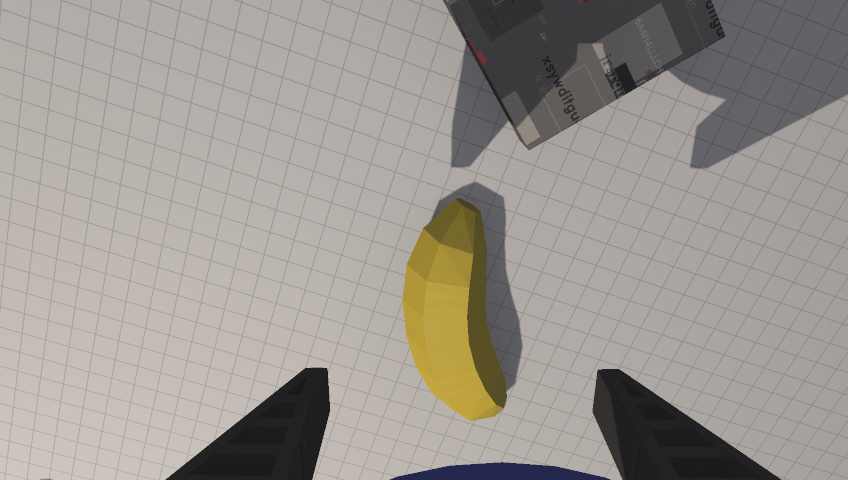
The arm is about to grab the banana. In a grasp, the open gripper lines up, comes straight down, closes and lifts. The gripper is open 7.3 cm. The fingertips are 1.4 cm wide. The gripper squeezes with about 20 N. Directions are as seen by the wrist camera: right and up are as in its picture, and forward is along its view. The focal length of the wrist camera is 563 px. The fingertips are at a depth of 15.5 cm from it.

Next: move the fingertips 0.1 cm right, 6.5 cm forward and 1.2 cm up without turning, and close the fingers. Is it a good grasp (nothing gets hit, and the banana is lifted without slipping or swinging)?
Yes.
